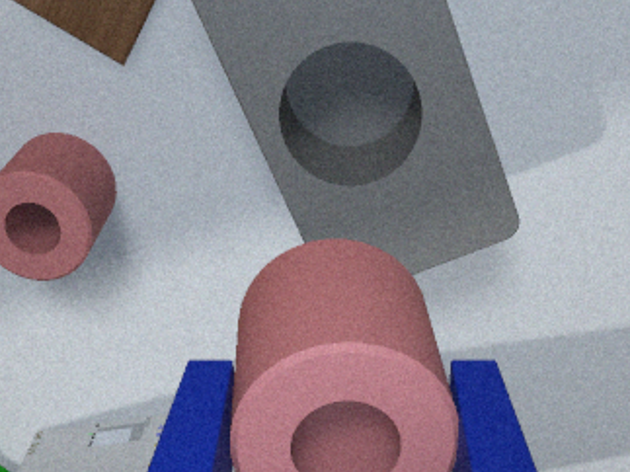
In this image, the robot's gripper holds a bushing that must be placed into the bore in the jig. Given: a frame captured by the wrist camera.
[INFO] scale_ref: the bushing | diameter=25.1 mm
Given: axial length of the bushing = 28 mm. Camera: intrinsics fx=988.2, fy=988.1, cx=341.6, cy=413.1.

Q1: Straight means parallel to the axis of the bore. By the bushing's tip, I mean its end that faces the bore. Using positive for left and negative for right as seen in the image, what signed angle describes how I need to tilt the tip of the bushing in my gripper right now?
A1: -3°
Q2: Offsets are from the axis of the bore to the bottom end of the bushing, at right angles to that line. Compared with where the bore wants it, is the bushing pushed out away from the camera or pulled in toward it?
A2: Pushed out
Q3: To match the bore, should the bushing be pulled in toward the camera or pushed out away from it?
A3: Pulled in
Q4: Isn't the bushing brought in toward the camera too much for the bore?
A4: No
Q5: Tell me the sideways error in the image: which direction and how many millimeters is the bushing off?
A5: Left, 2.8 mm
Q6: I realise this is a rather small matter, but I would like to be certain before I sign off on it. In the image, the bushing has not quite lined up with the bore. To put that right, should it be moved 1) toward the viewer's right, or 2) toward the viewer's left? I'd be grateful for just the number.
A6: 1
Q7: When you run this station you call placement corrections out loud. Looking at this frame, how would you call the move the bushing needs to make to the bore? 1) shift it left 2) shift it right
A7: 2
